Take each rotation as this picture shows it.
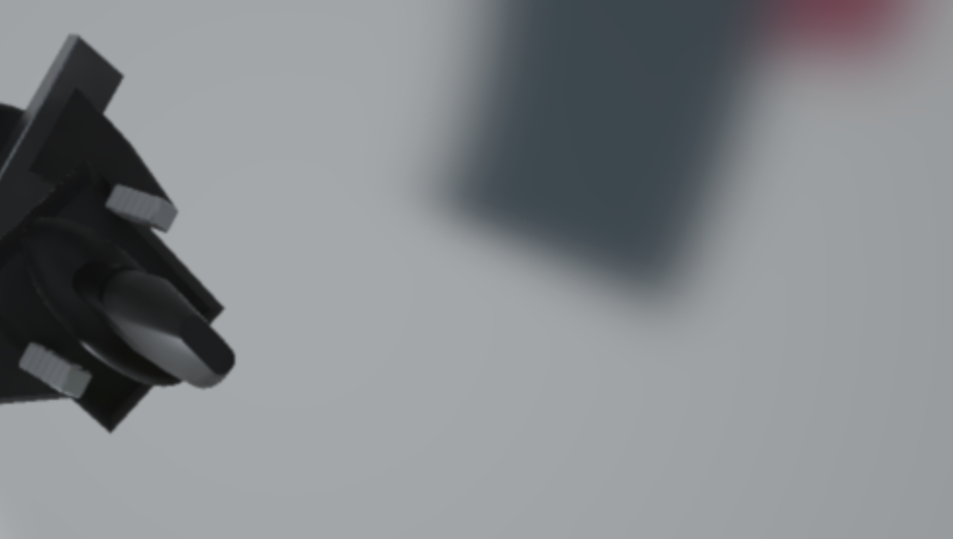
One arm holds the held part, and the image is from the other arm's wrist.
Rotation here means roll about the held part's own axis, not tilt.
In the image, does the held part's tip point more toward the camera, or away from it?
toward

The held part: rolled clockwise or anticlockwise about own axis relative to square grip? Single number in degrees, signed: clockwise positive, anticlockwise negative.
+17

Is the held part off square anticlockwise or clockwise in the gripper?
clockwise
